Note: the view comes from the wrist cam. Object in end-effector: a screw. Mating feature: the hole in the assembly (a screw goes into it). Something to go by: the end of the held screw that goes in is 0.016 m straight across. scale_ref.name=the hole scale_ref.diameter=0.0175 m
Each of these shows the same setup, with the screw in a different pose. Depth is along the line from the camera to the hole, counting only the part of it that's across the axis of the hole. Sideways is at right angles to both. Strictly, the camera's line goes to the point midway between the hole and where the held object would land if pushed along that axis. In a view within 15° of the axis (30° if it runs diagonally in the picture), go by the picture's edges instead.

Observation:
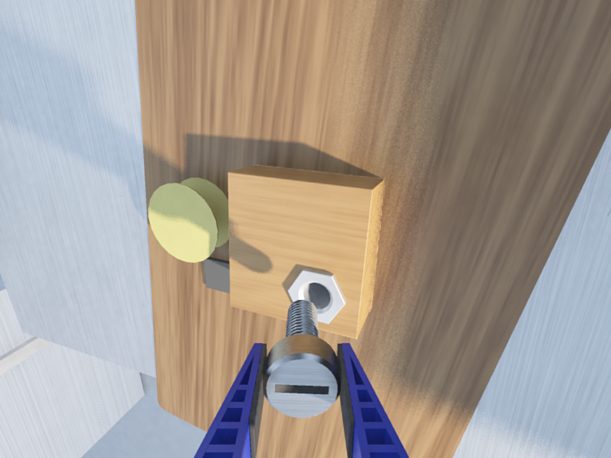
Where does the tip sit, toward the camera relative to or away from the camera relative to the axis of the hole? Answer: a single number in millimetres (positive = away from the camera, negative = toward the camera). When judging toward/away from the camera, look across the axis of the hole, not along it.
-1.8
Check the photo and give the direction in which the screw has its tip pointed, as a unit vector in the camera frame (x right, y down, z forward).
[0.00, -0.30, 0.95]

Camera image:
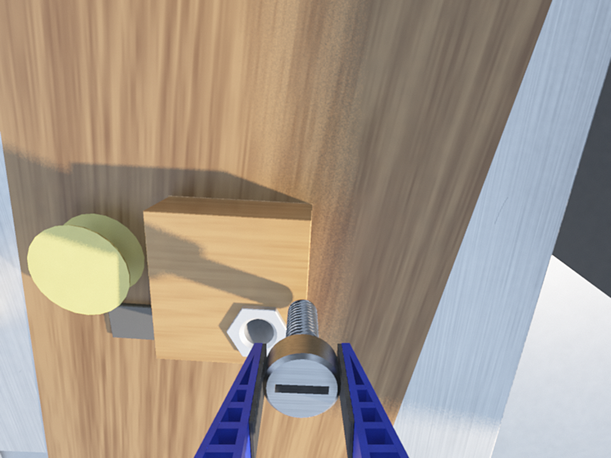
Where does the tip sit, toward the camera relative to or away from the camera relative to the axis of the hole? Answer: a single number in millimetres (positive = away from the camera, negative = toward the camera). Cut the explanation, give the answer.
-21.3
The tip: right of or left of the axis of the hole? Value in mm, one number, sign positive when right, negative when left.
21.7
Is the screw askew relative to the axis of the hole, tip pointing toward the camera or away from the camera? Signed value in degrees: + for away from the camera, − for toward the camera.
0.5
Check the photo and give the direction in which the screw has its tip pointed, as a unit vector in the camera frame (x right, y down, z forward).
[0.00, -0.30, 0.95]

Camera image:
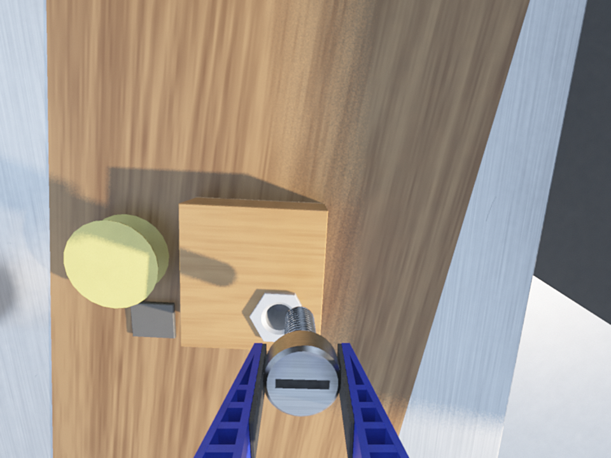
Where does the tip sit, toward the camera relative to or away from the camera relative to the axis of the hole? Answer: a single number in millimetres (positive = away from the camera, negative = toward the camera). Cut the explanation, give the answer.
-12.1
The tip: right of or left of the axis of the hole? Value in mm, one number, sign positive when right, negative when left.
11.7
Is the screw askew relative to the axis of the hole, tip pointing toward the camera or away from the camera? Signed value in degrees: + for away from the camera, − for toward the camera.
0.3
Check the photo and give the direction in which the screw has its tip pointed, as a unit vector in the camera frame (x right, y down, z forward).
[-0.03, -0.18, 0.98]

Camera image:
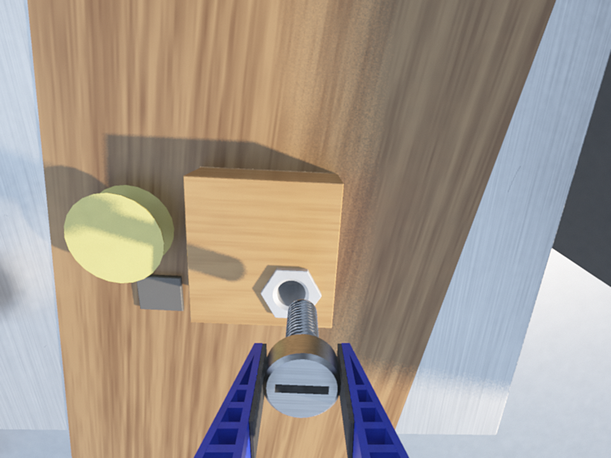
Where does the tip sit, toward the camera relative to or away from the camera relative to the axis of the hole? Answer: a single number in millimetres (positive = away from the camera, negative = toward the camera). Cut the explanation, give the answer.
-1.6
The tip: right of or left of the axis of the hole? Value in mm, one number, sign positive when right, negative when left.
6.6
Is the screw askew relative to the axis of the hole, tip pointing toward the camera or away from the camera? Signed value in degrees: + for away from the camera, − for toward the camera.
0.0
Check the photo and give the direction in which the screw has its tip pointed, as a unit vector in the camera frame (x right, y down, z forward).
[0.00, -0.30, 0.95]

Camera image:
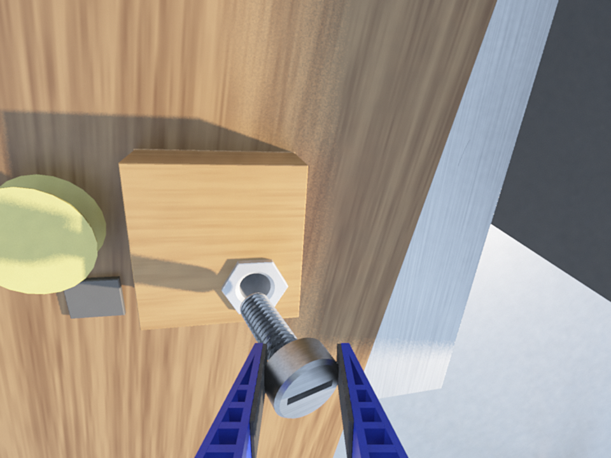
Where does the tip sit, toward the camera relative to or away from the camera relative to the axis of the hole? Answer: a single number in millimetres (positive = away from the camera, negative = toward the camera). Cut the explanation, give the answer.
1.3
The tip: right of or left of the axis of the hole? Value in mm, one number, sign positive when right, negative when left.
-2.4
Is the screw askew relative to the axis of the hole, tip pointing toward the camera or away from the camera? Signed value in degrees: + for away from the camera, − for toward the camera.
-8.8
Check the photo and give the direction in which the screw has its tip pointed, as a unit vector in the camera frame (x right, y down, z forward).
[-0.49, -0.44, 0.75]

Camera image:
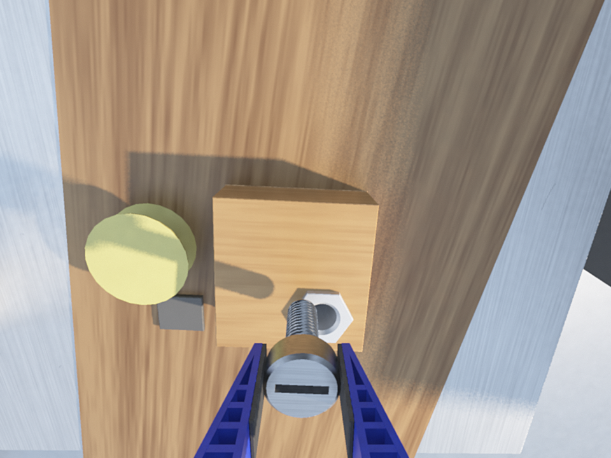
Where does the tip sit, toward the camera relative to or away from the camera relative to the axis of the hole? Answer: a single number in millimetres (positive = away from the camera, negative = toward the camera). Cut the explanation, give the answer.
-11.4
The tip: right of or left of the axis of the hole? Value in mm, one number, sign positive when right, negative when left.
-10.6
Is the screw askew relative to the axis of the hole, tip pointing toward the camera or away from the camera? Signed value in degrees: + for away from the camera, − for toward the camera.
-0.1
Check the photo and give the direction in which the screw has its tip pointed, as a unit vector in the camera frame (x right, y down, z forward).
[0.00, -0.30, 0.95]
